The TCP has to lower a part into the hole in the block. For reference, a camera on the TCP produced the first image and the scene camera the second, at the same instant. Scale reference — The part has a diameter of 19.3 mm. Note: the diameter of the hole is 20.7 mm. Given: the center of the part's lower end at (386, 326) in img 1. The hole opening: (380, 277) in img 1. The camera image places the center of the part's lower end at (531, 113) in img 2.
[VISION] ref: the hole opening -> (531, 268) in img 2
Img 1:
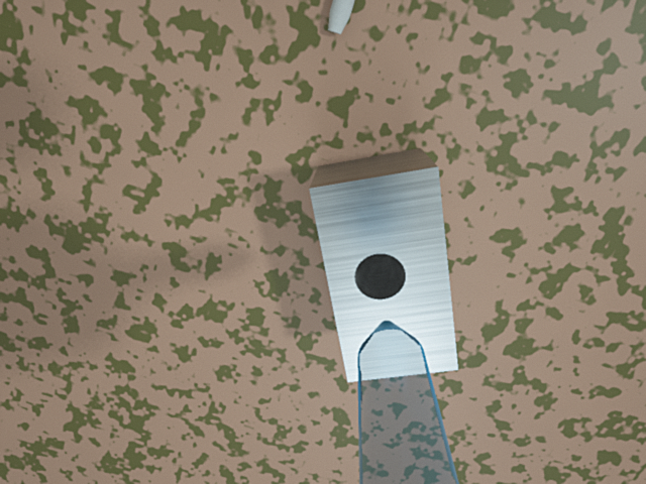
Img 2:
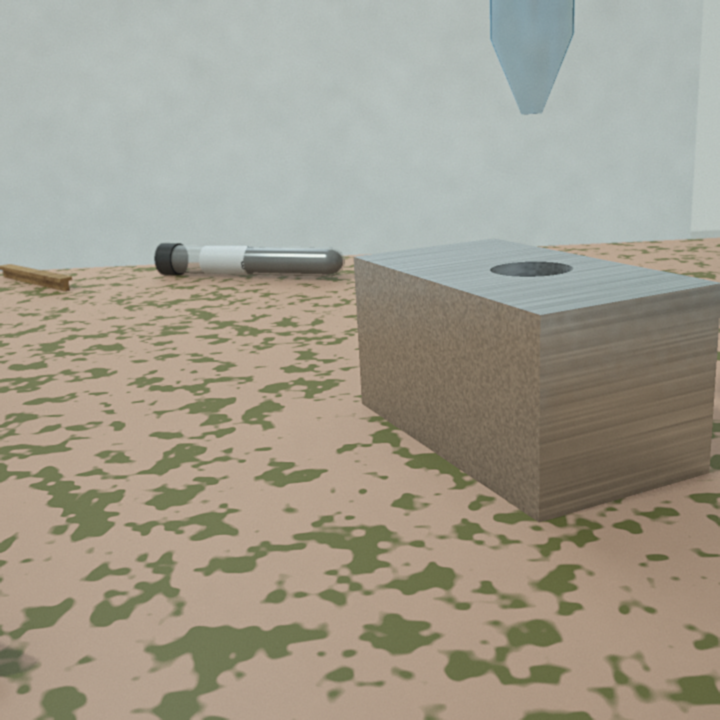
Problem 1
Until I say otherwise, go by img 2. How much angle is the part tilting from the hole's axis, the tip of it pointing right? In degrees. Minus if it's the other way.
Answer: 0
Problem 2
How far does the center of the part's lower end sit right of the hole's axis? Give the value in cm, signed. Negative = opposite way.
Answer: 0.0
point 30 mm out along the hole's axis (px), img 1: (385, 314)
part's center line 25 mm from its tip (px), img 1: (393, 375)
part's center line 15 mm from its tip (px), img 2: (531, 47)
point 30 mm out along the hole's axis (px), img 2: (531, 146)
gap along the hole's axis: 3.7 cm
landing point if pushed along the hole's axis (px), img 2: (531, 268)
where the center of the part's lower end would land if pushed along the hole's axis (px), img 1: (380, 277)
